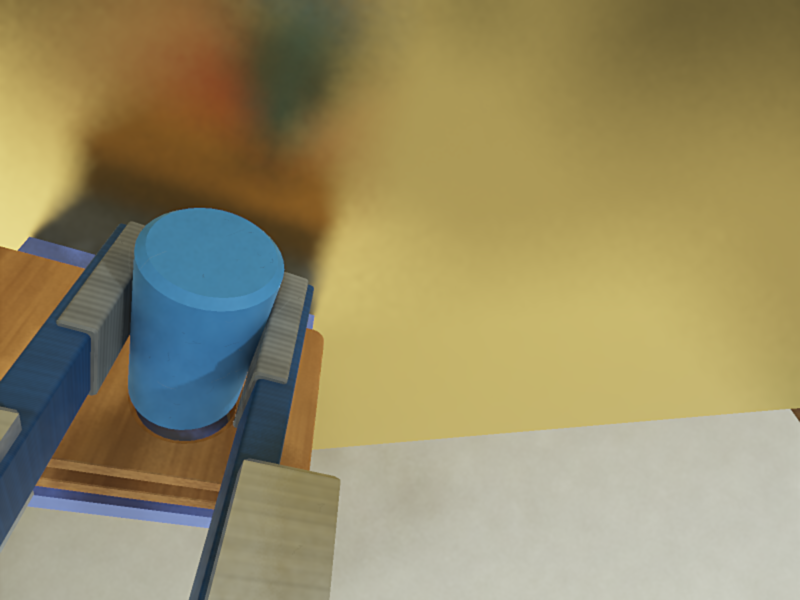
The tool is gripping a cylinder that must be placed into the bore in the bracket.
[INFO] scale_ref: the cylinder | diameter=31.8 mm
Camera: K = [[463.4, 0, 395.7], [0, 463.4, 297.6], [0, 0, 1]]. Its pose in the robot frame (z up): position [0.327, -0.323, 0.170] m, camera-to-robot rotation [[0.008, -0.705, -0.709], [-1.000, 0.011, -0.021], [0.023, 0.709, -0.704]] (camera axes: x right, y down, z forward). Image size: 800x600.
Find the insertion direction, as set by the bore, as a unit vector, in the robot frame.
[-0.91, 0.41, 0.00]
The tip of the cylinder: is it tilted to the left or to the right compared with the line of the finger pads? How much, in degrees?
Right, 0.8°
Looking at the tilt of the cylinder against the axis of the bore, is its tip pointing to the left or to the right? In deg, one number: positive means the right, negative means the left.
0.7
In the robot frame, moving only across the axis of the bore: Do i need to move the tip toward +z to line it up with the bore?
No
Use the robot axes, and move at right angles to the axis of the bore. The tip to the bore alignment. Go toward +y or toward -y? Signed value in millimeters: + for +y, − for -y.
-0.7
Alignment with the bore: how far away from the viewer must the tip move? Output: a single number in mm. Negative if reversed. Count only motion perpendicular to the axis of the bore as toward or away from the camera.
8.0
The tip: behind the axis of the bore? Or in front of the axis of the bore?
In front
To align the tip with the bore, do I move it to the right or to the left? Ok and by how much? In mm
Right, 1.4 mm
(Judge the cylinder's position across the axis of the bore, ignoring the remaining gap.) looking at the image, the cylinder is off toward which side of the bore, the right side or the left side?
the left side
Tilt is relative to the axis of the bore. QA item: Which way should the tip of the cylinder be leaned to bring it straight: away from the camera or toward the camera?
The tip should be leaned 1.6° toward the camera.
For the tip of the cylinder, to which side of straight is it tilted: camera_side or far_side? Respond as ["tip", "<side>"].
["tip", "far_side"]
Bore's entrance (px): (189, 393)
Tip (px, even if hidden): (186, 384)
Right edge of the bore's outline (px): (238, 400)
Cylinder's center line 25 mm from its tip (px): (196, 338)
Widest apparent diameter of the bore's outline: 104 px
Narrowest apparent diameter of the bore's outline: 84 px
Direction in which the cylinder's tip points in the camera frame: [-0.41, 0.63, 0.66]
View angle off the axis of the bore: 30.8°
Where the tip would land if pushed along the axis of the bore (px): (179, 413)
